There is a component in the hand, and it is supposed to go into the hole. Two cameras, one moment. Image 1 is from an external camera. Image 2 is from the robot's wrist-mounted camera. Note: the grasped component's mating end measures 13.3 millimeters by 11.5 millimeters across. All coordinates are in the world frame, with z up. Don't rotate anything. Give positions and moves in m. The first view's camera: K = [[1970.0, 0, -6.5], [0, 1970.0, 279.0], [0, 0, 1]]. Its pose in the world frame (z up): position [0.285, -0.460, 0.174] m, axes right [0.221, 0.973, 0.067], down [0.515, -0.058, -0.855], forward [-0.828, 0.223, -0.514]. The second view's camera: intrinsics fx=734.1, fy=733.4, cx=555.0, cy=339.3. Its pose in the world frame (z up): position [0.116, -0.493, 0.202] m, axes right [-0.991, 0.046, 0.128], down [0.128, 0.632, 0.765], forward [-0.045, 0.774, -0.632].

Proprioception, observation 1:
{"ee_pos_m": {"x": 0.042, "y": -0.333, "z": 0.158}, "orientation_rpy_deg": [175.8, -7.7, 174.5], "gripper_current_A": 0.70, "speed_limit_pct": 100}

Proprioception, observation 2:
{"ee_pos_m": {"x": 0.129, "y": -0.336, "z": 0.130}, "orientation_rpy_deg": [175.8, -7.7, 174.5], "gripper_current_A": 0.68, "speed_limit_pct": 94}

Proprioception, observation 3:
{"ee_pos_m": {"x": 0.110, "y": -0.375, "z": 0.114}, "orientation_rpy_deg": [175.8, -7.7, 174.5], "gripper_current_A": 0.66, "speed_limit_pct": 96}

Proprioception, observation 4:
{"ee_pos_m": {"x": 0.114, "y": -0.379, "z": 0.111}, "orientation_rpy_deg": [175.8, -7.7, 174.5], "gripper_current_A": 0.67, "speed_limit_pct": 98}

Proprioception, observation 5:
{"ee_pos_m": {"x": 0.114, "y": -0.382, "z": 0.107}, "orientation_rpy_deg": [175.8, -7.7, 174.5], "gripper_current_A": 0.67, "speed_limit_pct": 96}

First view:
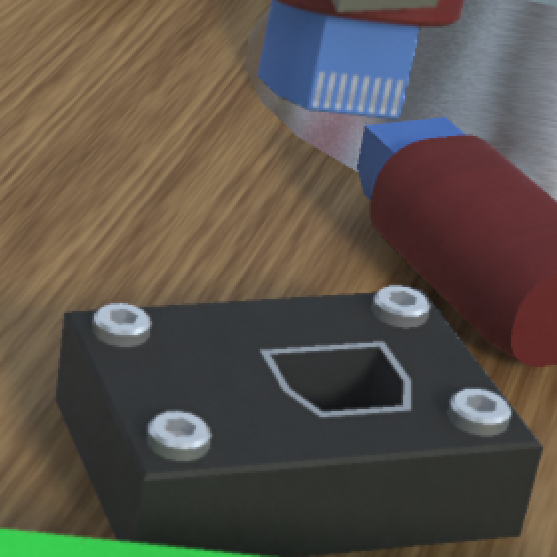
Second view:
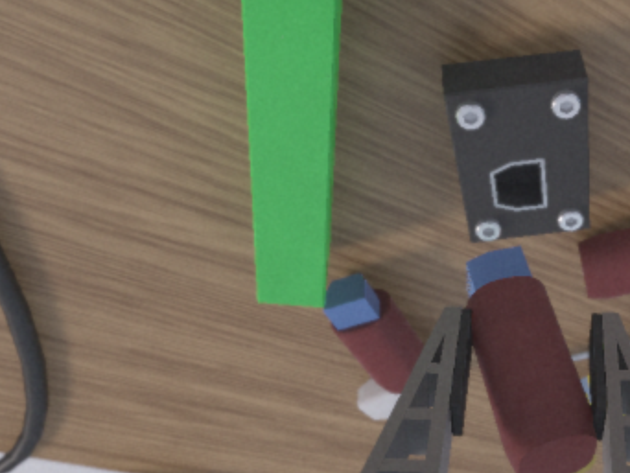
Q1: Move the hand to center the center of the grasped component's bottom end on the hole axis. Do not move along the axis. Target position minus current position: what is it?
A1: {"x": -0.009, "y": 0.011, "z": 0.000}
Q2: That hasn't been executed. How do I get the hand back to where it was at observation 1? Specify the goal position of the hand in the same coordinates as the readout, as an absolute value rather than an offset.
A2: {"x": 0.042, "y": -0.333, "z": 0.158}
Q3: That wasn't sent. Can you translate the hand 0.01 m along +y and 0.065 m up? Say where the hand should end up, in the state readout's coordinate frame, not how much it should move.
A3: {"x": 0.114, "y": -0.372, "z": 0.172}
